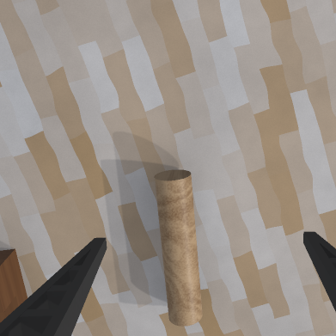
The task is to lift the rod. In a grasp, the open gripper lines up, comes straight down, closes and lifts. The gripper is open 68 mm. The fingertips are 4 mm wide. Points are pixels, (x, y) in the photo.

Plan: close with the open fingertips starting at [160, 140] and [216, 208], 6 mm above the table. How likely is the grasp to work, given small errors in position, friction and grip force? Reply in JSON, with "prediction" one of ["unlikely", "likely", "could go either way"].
{"prediction": "unlikely"}
